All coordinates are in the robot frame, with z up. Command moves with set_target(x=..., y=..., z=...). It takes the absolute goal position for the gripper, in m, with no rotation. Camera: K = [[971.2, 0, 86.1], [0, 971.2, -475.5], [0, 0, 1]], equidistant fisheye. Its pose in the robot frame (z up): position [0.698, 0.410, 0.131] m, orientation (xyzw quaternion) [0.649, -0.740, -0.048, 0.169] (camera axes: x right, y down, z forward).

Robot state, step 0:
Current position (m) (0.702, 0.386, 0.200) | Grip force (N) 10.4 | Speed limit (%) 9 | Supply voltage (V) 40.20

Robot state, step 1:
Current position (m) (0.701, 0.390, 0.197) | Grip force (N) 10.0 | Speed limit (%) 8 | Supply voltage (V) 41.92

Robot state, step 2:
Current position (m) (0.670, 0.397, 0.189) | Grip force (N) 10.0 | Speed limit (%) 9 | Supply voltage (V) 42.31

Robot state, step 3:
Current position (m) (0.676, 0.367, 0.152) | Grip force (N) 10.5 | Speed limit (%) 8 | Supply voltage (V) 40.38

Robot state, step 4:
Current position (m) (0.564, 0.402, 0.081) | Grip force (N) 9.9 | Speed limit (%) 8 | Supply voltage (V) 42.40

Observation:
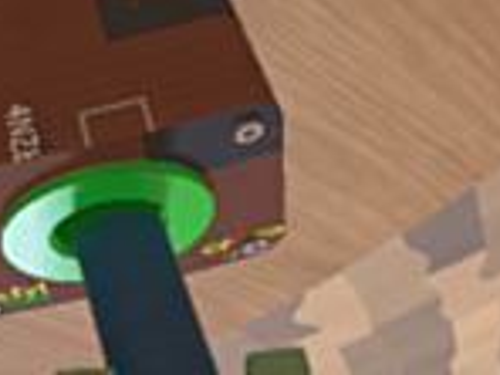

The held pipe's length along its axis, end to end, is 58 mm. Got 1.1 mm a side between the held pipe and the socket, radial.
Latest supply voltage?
42.40 V
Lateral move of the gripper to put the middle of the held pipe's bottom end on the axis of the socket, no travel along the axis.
set_target(x=0.564, y=0.403, z=0.081)
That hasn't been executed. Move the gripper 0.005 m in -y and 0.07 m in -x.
set_target(x=0.494, y=0.397, z=0.081)
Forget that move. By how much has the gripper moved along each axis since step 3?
(-0.112, 0.035, -0.071)
